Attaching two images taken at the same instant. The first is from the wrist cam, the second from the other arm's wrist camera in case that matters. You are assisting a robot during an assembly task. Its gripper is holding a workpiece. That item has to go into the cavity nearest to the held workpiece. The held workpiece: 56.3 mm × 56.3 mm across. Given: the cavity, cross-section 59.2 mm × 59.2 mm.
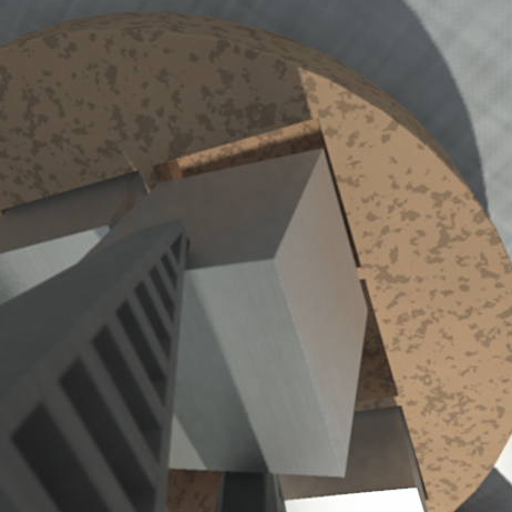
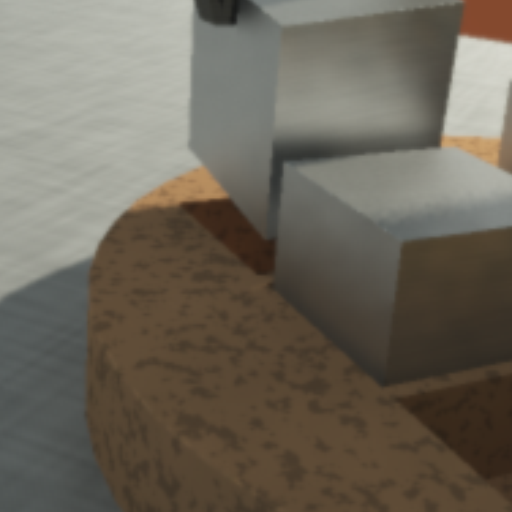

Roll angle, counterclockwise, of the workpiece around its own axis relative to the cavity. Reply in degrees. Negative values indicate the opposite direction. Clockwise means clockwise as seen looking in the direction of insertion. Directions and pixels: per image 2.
0

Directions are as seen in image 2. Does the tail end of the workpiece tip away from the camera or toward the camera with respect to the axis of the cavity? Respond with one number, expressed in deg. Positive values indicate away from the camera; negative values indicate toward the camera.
-12

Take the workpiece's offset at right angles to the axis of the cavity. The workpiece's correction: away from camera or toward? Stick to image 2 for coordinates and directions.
Toward the camera.

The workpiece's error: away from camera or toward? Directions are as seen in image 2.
Away from the camera.

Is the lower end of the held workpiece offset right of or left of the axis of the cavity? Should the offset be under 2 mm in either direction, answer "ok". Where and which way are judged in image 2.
ok
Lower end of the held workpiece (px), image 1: (260, 244)
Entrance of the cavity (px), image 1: (257, 217)
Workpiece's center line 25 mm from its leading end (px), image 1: (240, 285)
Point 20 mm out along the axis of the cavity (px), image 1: (254, 247)
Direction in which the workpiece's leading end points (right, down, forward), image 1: [0.35, -0.40, 0.85]
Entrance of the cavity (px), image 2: (299, 226)
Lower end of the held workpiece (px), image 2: (306, 174)
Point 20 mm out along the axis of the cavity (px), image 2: (305, 166)
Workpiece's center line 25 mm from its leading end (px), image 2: (313, 103)
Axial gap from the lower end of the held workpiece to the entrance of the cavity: 0.0166 m
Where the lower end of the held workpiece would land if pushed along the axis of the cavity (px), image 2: (301, 224)
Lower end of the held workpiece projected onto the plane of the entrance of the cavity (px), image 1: (262, 219)
